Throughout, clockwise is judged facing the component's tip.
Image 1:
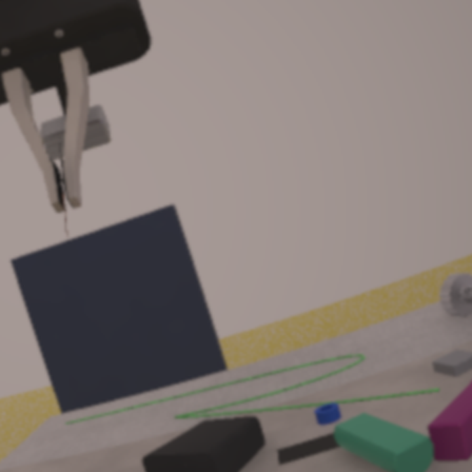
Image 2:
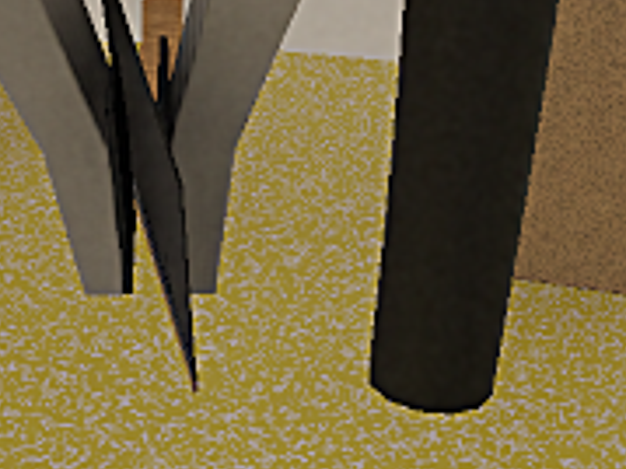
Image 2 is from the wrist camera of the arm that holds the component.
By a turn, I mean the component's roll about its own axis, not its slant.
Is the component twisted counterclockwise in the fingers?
No

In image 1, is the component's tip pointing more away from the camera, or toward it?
Toward

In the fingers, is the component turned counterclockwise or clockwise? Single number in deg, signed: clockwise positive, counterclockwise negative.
+16
